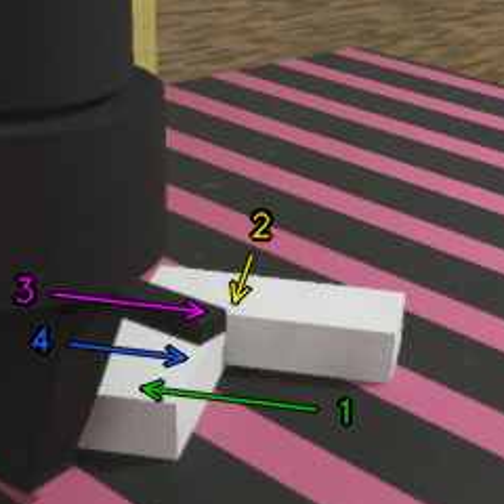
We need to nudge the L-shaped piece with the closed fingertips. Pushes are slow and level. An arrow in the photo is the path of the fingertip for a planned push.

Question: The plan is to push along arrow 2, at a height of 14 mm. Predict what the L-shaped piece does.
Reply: It slides along with almost no turn.
